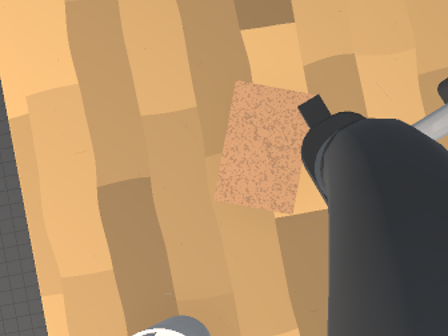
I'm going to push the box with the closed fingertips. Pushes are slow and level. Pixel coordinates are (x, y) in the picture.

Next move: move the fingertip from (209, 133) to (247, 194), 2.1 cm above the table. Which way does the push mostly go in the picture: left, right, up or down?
down

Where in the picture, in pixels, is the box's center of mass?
(267, 149)

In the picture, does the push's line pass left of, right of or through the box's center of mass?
Left of it

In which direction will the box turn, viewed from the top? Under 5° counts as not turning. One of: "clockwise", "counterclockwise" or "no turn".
counterclockwise
